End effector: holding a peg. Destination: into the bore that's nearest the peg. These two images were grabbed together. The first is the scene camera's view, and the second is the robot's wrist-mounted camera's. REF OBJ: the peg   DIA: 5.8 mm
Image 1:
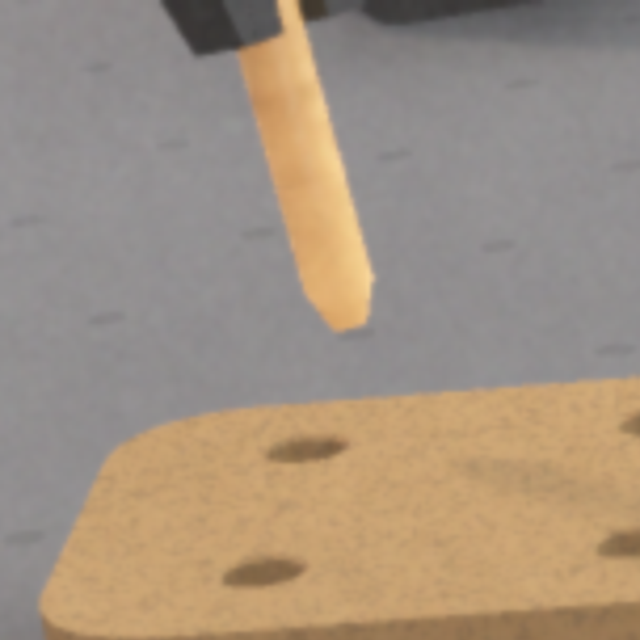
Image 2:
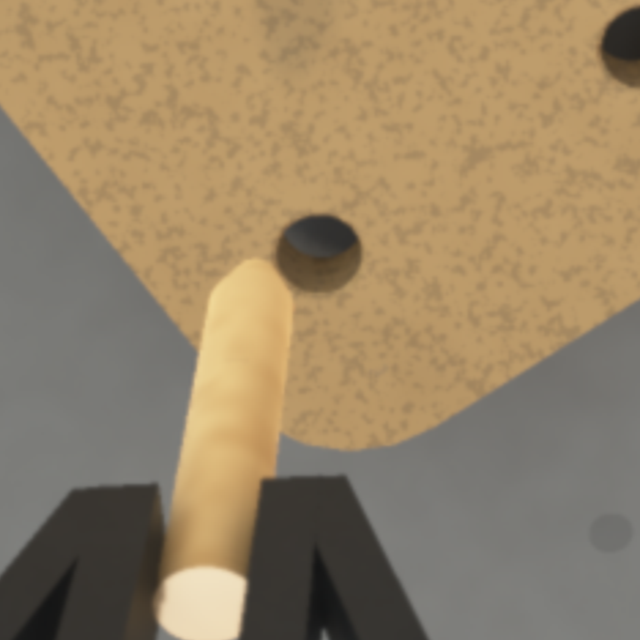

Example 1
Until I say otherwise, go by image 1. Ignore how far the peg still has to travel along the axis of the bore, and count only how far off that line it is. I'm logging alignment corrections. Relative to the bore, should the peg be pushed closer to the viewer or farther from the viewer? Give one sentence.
It should be pushed closer to the viewer.
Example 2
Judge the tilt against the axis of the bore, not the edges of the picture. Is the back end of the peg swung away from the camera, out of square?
Yes
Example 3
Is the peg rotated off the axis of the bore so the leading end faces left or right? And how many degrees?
7° right
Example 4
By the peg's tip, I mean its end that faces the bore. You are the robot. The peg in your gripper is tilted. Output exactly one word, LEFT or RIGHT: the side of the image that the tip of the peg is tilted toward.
RIGHT
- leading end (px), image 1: x=350, y=325
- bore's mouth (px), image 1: x=306, y=448
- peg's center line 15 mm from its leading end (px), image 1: x=301, y=149
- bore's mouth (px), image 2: x=319, y=256
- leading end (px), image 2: x=256, y=275
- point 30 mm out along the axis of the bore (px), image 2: x=298, y=470
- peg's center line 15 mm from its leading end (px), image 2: x=234, y=420
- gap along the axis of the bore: 9.9 mm
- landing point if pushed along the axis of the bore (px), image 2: x=266, y=218
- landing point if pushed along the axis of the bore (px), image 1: x=366, y=437
